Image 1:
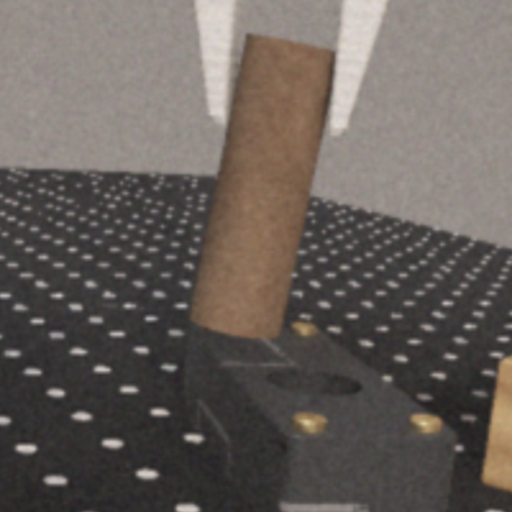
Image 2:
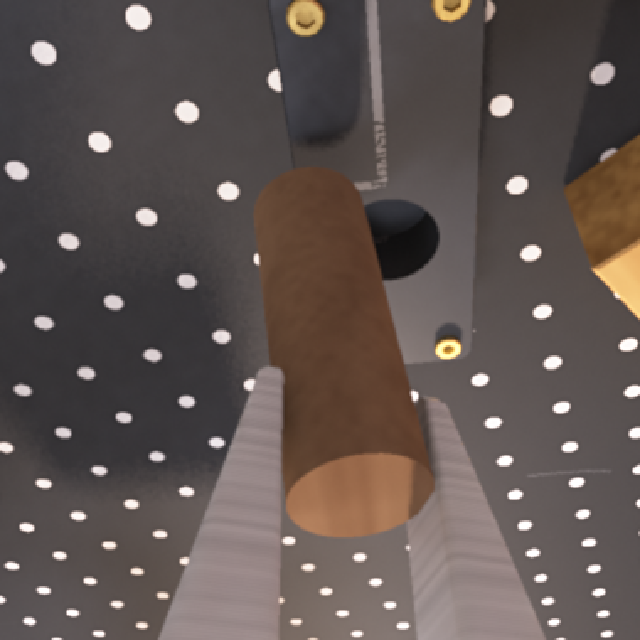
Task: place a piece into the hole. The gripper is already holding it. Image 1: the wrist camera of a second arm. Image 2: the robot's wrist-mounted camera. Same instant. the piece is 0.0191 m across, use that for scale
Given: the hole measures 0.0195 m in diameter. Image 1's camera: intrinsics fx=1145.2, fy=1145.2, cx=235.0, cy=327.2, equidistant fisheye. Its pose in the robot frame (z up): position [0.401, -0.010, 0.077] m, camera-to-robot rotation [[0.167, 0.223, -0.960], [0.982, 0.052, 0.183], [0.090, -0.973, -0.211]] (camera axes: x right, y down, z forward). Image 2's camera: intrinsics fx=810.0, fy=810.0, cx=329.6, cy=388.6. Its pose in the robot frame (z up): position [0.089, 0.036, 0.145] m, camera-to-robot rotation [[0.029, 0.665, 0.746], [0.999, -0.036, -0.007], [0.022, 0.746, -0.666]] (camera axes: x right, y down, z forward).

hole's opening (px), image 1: (314, 382)
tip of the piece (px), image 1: (234, 324)
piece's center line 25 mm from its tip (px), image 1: (259, 206)
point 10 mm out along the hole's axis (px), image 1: (320, 333)
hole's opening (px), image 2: (388, 241)
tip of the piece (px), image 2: (308, 214)
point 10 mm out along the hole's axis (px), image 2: (392, 275)
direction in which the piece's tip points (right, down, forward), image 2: [-0.13, -0.76, 0.64]
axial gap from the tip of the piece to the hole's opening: 0.80 cm
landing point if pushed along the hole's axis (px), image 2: (308, 187)
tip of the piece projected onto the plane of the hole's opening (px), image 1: (231, 362)

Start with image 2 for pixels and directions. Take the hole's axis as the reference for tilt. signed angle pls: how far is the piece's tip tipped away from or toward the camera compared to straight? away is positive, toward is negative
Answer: -1.8°

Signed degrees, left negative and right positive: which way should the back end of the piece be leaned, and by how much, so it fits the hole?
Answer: -6.1°

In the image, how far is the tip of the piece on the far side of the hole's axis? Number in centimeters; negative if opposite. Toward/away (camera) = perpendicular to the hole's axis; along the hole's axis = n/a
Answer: -1.36

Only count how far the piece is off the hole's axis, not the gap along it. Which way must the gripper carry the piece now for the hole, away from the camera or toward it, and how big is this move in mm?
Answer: Away from the camera, 13.6 mm.

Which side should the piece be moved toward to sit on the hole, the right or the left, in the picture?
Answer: right

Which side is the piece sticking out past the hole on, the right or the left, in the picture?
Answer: left
